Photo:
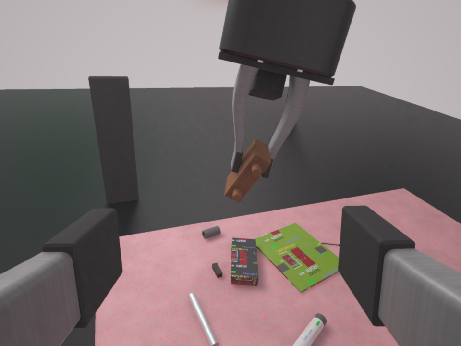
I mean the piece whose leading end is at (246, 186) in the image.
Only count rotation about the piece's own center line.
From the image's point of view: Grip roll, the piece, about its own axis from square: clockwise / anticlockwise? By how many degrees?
18° clockwise

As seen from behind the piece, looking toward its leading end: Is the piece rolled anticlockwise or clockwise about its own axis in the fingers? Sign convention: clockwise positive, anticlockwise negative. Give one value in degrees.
-18
